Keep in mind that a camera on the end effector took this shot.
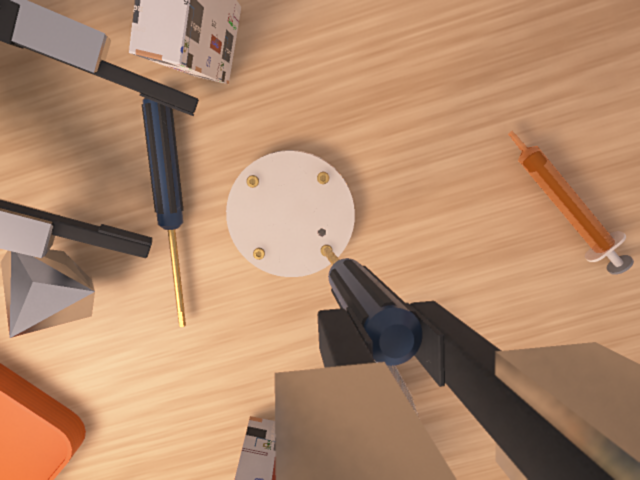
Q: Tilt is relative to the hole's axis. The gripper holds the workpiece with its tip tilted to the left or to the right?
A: The tip is tilted to the left.
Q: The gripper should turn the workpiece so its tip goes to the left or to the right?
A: So the tip goes to the right.
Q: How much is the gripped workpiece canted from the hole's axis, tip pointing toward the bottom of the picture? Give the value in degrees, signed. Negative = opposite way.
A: +7
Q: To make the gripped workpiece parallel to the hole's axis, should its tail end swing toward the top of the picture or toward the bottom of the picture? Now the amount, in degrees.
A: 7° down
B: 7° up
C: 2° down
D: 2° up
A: A
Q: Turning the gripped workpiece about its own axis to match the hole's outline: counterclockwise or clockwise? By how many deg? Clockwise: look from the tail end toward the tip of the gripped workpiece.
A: Unclear from this view: probably between 0° and 32° counterclockwise. A closer look or another angle would help.
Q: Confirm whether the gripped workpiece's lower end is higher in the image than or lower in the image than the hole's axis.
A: lower
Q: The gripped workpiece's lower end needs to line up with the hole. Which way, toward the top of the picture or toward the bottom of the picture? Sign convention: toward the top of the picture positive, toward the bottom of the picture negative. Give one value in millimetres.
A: +4
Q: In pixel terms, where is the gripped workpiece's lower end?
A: [326, 250]
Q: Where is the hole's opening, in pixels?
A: [322, 232]
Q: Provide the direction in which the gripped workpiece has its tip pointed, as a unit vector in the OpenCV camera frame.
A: [-0.10, -0.13, 0.99]
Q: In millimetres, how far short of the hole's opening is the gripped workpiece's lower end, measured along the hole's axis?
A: Unclear when looking along the axis: roughly 5 to 32 mm. A look from the side would settle it.
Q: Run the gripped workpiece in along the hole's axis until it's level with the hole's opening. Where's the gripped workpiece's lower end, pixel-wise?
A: [326, 238]
